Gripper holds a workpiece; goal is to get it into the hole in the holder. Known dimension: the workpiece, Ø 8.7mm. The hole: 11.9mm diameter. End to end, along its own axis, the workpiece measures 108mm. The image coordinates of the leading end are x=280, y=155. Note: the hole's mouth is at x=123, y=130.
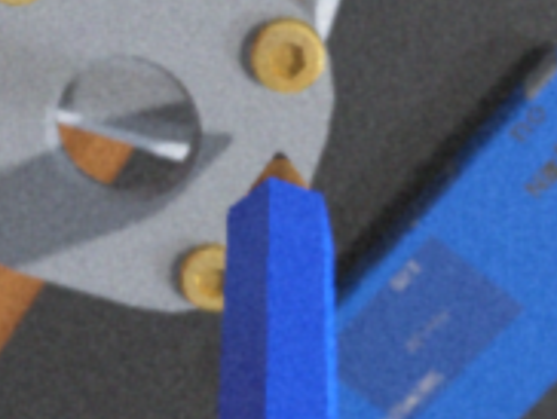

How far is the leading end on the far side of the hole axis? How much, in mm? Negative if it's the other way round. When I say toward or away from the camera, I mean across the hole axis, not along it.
-2.3
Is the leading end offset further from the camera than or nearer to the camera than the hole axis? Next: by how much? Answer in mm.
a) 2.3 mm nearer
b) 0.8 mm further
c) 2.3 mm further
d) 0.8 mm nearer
a
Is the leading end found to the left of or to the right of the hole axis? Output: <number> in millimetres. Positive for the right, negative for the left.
13.3
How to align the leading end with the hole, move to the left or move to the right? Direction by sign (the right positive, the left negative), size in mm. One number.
-13.3
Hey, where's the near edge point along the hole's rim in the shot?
x=128, y=64
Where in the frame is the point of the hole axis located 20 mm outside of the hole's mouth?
x=103, y=233
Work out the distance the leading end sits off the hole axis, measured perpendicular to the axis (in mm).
13.5 mm
